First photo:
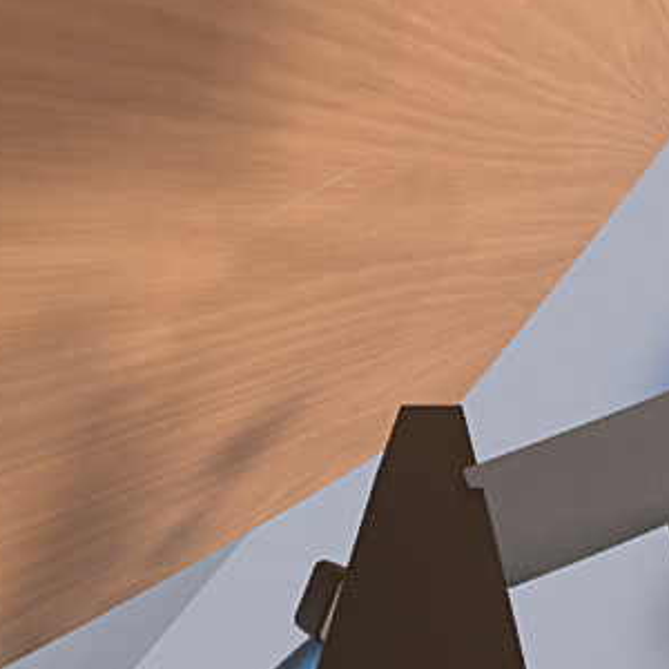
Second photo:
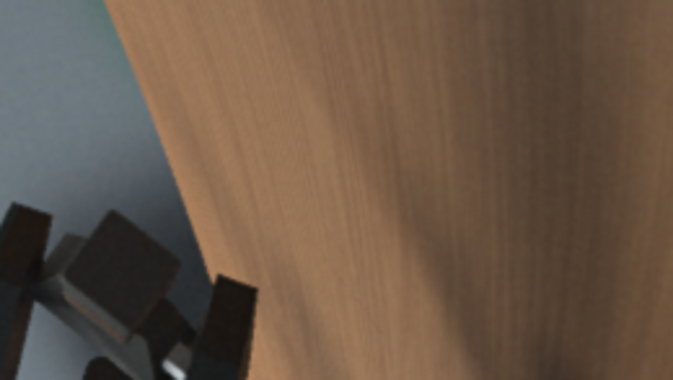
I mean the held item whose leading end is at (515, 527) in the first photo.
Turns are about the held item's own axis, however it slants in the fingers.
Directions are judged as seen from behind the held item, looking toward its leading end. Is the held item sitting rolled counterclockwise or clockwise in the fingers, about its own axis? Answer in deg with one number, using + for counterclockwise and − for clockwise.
19

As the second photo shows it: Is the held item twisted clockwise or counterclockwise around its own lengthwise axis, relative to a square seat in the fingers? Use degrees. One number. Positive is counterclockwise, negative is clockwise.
-19

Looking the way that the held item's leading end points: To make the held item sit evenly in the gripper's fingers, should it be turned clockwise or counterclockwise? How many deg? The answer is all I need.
Clockwise, 19°
